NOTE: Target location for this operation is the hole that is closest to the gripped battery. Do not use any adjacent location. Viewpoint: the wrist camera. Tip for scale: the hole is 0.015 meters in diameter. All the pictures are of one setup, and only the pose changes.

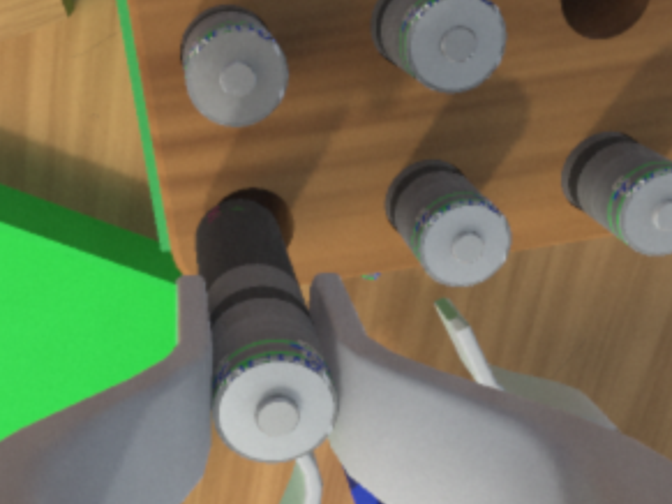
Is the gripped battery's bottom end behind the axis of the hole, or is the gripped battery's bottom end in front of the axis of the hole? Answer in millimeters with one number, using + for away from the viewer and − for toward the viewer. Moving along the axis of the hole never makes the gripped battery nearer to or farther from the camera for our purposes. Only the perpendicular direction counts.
-0.8

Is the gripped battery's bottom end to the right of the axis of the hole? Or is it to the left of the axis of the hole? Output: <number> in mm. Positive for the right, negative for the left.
-2.7

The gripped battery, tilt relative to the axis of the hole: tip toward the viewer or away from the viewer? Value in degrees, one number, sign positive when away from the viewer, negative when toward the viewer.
0

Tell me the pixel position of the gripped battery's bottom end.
[237, 238]

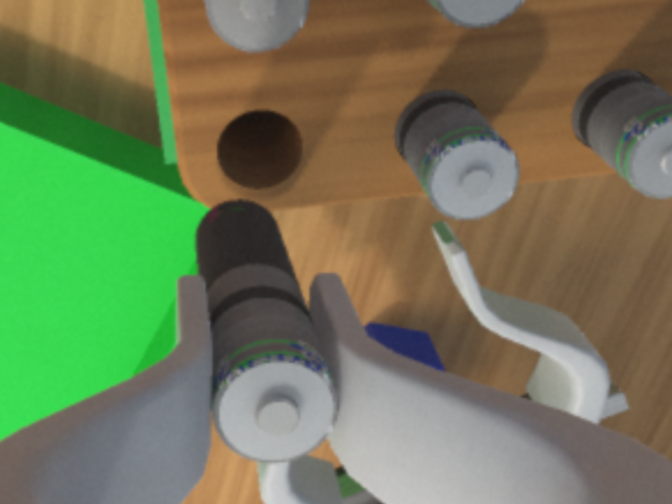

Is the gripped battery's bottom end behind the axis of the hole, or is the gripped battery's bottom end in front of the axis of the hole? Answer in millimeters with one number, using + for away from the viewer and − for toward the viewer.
+10.1

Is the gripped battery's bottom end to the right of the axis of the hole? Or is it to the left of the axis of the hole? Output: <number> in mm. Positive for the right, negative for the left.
-6.6

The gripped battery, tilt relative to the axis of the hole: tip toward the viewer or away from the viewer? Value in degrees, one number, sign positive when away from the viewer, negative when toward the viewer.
+7

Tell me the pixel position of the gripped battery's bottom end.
[237, 238]

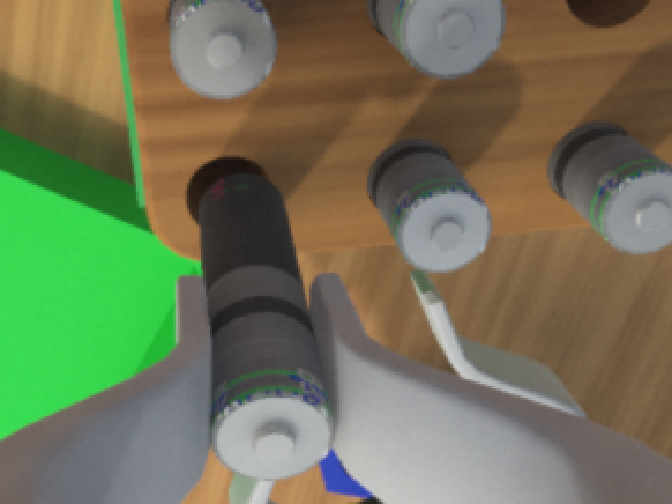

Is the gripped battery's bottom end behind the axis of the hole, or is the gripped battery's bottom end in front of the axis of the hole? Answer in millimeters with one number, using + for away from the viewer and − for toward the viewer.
+0.6

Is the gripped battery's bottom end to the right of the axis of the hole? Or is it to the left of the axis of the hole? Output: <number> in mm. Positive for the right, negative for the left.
+1.6

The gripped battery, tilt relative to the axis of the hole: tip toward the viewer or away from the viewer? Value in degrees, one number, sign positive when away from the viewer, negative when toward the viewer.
-5

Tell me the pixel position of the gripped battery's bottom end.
[241, 210]

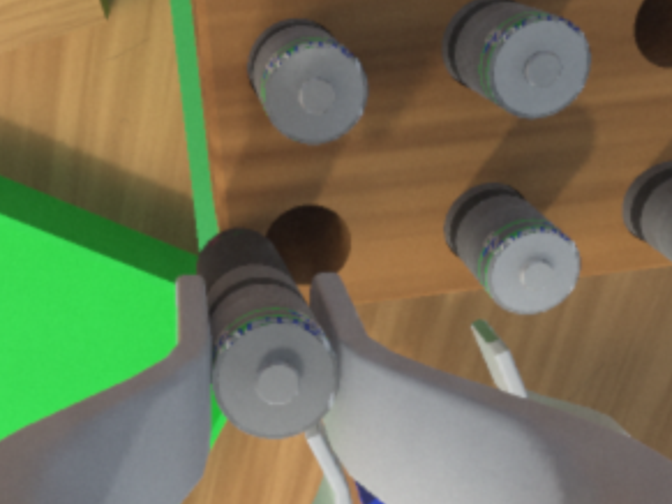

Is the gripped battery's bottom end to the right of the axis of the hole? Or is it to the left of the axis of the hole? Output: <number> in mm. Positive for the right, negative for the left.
-12.3

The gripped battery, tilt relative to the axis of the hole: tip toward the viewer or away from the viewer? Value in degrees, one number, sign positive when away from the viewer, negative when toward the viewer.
+10

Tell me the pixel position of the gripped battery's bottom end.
[238, 269]

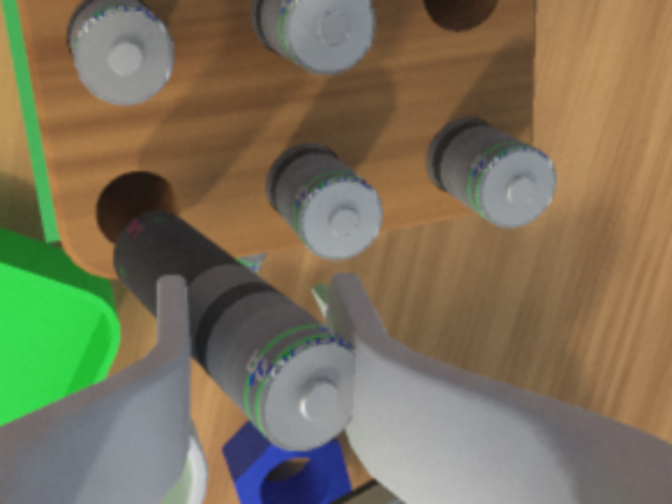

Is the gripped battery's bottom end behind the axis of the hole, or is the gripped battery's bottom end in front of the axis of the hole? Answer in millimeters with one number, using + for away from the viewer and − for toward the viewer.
+2.8

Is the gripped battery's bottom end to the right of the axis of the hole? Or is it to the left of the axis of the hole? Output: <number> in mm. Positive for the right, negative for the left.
+0.1

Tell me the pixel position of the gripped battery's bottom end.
[153, 251]

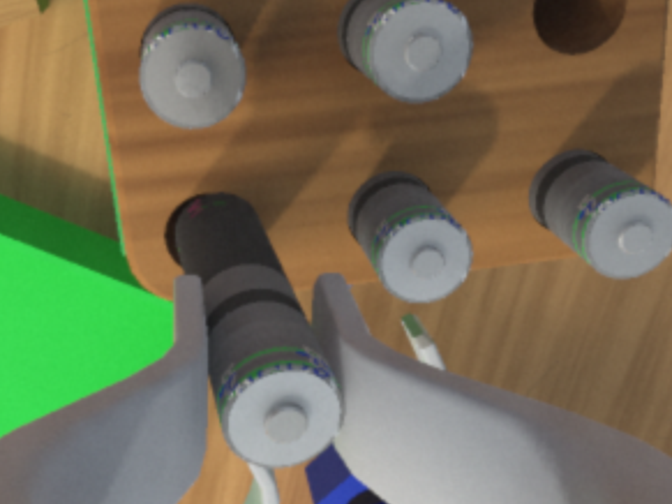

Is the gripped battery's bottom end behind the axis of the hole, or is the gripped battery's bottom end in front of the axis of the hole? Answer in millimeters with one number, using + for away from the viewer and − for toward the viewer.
-0.8

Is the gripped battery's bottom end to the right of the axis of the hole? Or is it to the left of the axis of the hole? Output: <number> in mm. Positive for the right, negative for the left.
+1.5

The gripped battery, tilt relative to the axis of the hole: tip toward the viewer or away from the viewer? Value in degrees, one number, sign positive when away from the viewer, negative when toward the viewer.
-4

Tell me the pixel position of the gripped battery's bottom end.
[217, 231]

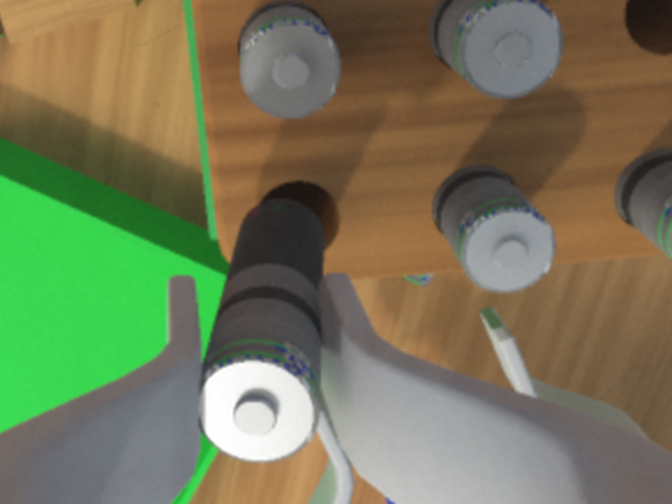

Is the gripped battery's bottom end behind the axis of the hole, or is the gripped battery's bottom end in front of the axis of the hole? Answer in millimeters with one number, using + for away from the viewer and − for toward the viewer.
-0.6

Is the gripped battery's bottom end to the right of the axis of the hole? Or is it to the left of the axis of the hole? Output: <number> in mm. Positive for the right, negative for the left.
-3.1

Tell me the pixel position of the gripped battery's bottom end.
[281, 238]

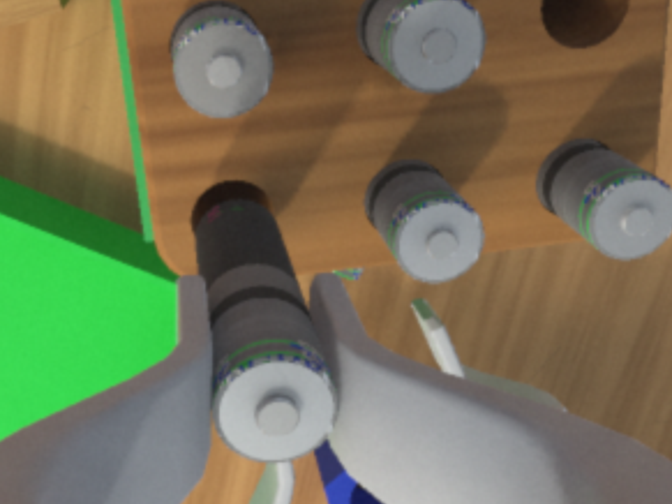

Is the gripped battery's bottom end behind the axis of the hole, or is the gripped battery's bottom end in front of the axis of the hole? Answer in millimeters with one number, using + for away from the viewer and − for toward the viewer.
0.0

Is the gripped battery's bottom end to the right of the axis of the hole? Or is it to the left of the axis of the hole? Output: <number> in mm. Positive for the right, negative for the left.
0.0

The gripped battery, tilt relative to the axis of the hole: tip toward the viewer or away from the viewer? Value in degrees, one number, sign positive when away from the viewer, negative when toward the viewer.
0

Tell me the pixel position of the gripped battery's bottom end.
[237, 238]
